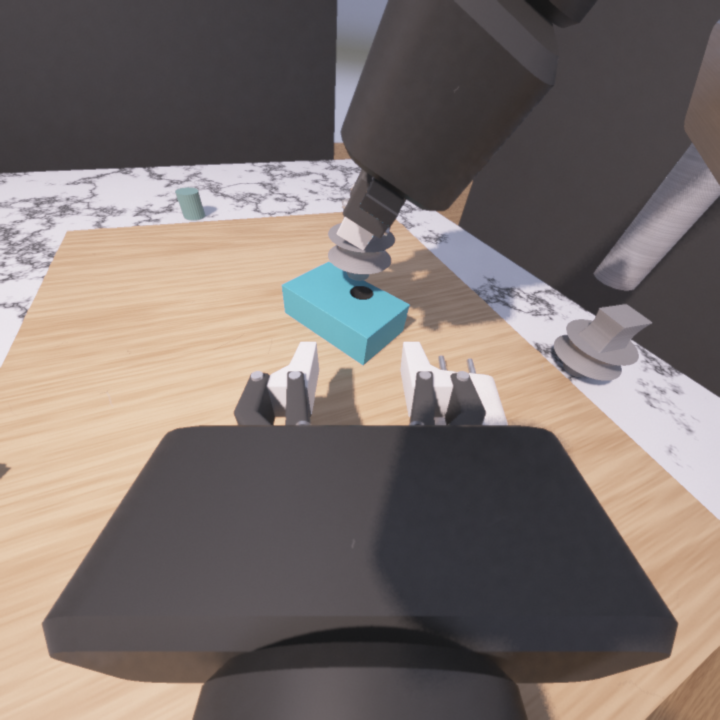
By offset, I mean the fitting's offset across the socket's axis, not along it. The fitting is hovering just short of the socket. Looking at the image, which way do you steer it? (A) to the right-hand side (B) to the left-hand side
A

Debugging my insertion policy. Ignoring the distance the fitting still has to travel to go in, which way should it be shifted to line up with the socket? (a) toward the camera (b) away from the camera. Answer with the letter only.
a

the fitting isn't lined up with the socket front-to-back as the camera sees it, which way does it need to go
forward, toward the camera
